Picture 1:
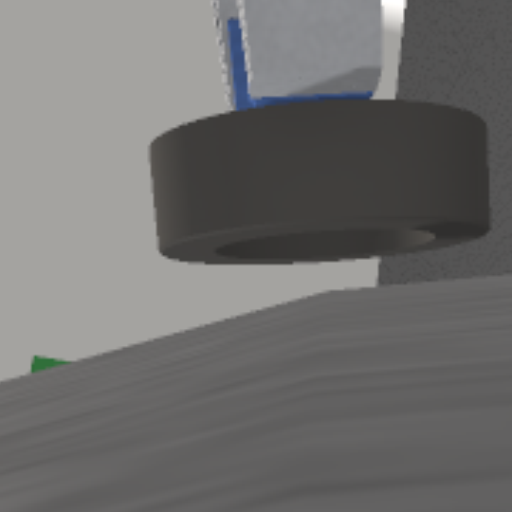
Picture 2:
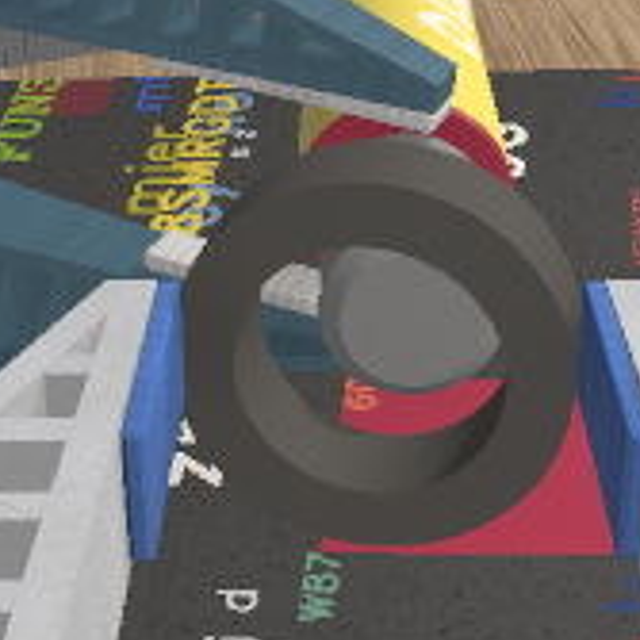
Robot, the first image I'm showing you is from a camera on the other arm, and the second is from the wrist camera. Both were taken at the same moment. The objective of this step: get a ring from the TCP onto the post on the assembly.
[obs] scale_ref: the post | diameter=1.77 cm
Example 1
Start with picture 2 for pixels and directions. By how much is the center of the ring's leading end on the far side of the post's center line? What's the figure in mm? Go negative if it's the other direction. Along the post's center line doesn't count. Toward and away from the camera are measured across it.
-4.6
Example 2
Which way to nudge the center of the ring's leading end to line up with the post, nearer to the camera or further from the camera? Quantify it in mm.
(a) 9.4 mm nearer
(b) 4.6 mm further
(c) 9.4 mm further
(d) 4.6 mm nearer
b
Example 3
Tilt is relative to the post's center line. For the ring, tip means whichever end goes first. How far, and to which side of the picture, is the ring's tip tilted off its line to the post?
10° to the right
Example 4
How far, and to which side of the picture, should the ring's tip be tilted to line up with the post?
10° to the left
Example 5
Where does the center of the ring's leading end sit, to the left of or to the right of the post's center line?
left
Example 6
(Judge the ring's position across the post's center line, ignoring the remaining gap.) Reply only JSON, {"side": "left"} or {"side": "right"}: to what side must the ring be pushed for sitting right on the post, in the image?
{"side": "right"}
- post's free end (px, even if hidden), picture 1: (372, 335)
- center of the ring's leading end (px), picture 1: (324, 245)
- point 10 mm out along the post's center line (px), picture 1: (363, 241)
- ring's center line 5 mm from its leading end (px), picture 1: (321, 194)
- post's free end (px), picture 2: (413, 321)
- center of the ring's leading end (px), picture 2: (387, 321)
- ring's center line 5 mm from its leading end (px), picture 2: (378, 348)
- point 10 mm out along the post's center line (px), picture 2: (417, 372)
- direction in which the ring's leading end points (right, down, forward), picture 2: [0.18, -0.40, 0.90]
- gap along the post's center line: 9.0 mm
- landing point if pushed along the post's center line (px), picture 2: (385, 278)
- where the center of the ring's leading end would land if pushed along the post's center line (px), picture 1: (333, 333)
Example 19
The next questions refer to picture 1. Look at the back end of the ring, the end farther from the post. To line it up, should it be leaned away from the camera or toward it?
Away
